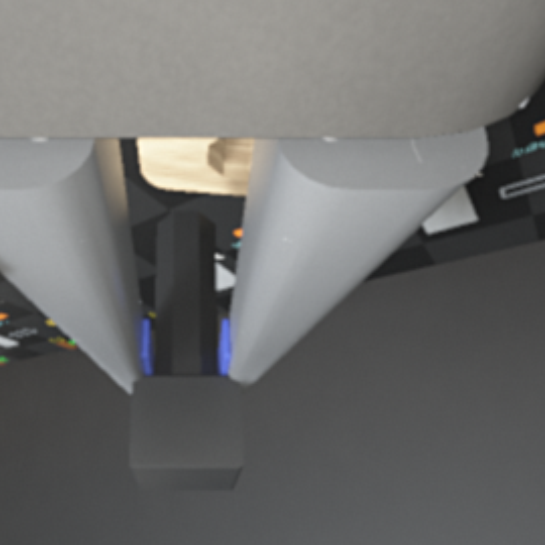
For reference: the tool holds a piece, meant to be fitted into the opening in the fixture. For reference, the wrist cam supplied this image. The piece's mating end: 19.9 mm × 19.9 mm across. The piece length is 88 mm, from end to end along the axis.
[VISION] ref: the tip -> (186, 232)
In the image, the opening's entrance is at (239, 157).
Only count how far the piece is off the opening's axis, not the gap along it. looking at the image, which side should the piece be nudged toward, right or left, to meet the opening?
right
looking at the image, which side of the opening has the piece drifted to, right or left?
left
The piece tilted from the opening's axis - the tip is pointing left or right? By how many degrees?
4.9° left
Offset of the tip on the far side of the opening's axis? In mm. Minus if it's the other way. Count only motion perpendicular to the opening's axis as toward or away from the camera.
0.6
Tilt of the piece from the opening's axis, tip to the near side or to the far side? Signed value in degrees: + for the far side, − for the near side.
9.8
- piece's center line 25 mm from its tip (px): (186, 293)
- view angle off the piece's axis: 49.4°
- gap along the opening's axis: 30.3 mm
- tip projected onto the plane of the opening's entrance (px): (193, 154)
